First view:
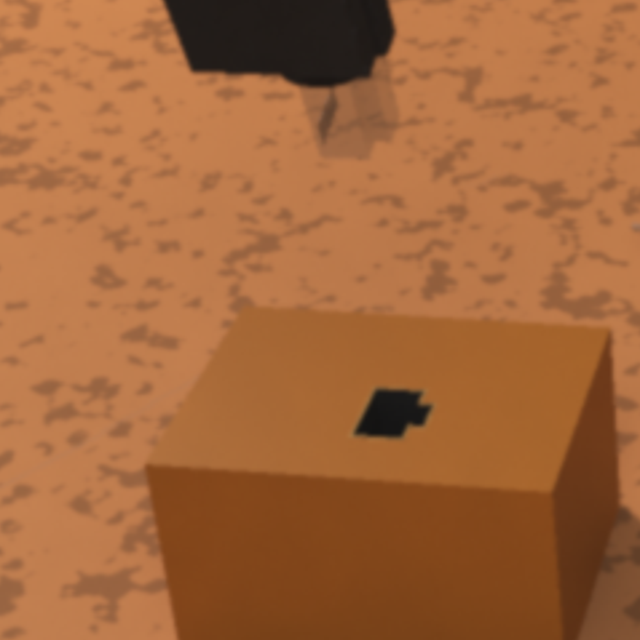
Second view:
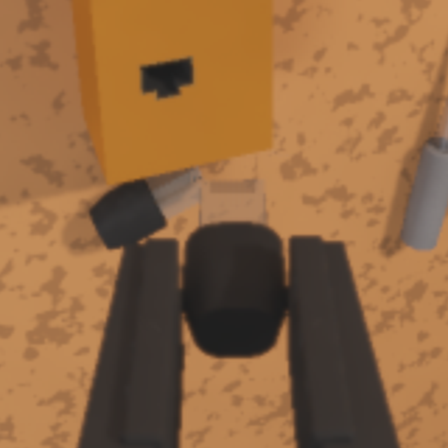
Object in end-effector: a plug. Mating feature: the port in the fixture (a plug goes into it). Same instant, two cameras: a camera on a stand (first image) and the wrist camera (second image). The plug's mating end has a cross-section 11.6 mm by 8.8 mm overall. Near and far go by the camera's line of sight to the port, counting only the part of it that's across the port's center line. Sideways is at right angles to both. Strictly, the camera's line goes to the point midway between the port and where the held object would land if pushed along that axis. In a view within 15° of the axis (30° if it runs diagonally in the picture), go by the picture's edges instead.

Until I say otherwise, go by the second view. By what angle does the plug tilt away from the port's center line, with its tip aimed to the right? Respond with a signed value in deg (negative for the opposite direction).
+17

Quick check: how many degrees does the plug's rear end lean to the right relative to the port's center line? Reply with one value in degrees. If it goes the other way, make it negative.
-17

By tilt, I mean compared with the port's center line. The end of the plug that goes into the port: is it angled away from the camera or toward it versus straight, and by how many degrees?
Away from the camera, 8°

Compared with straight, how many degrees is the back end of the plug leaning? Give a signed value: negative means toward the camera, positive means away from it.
-8°
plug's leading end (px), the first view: (355, 128)
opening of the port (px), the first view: (388, 413)
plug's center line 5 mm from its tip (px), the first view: (347, 101)
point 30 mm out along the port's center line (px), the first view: (366, 228)
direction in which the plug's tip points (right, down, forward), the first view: [0.07, 0.64, 0.76]
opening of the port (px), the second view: (167, 75)
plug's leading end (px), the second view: (232, 194)
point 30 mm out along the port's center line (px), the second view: (207, 147)
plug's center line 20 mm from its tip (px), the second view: (234, 272)
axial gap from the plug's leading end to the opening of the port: 45.1 mm
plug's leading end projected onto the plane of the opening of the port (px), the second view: (167, 75)
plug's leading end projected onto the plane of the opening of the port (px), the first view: (389, 413)
